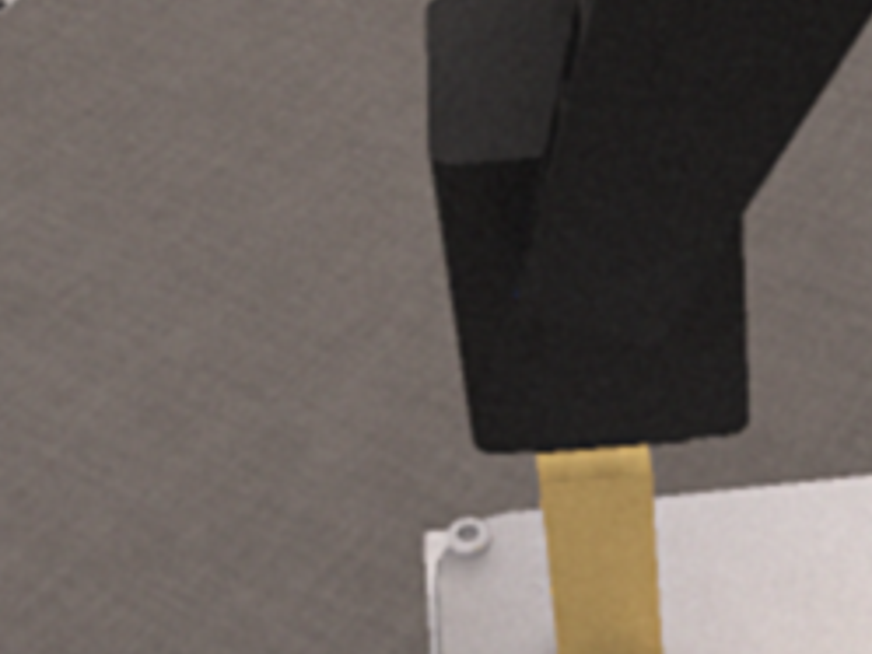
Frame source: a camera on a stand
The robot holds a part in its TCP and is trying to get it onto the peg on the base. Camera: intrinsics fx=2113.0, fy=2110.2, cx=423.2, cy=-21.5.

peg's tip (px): [592, 453]
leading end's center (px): [607, 404]
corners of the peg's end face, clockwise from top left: [534, 434], [643, 423], [652, 473], [540, 484]
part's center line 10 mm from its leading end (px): [602, 349]
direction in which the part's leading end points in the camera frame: [0.11, 0.79, 0.60]
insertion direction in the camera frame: [0.10, 0.84, 0.54]
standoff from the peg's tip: 8 mm
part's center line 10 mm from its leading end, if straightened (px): [603, 345]
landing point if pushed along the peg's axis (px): [611, 452]
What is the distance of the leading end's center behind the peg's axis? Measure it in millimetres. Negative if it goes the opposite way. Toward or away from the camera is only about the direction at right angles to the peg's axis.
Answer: 0
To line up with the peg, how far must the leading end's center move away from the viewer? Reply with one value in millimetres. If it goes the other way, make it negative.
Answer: 0
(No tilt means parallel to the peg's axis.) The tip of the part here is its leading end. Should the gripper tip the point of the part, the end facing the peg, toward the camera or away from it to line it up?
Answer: Toward the camera
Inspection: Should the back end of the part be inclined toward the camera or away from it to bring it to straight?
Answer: The back end should be inclined 4° away from the camera.
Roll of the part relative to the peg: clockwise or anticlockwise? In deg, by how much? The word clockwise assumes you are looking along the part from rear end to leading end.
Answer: clockwise, 2 degrees
